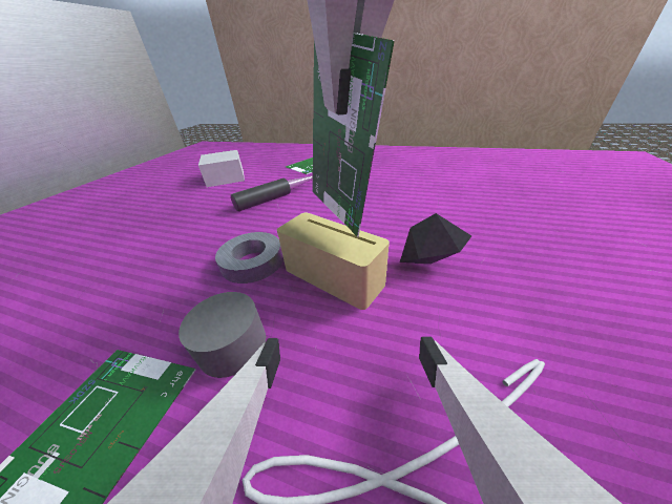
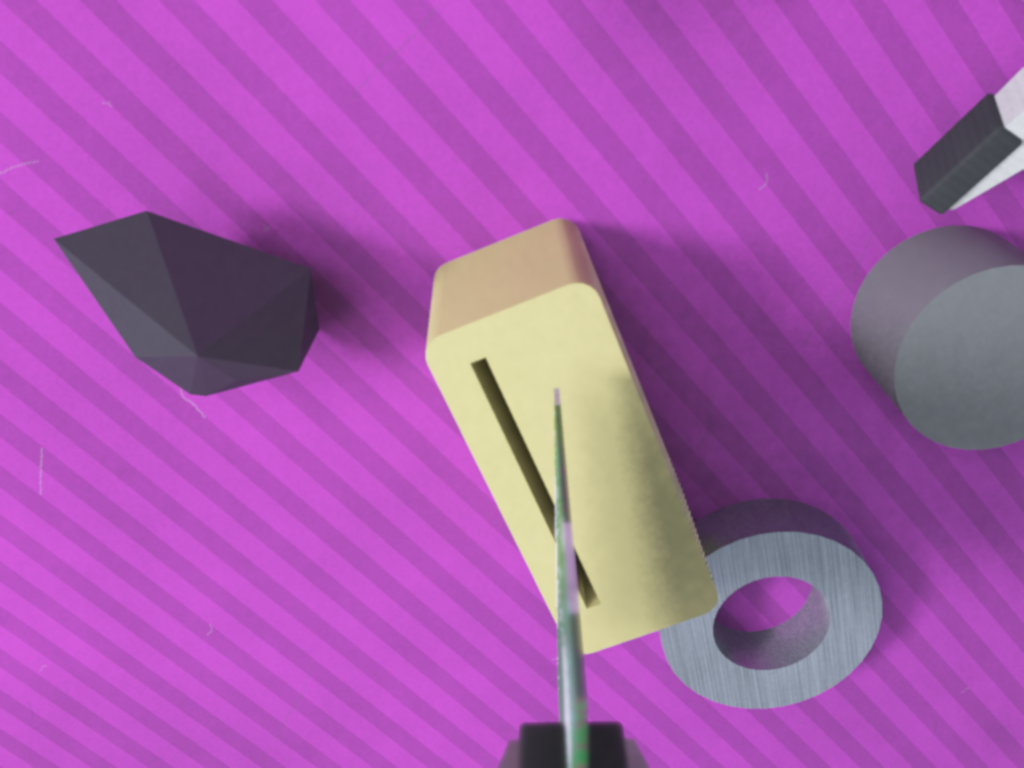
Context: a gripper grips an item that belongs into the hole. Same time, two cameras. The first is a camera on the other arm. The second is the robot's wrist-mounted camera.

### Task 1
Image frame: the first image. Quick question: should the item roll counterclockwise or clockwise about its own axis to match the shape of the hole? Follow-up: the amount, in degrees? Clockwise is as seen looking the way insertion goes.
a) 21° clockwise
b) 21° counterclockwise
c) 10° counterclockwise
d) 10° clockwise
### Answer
b
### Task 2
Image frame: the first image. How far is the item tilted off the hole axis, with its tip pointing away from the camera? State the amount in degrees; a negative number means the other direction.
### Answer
7
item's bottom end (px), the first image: (333, 212)
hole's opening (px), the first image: (338, 230)
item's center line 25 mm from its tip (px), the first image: (336, 175)
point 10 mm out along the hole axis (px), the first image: (337, 217)
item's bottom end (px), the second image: (558, 542)
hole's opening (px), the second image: (539, 491)
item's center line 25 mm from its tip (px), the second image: (562, 617)
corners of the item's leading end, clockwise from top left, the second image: (553, 395), (559, 395), (562, 678), (557, 678)
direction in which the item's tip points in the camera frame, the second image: [0.01, -0.27, 0.96]
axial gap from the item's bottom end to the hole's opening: 14.0 mm
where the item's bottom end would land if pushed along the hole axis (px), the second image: (552, 497)
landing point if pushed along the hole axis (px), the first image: (334, 231)
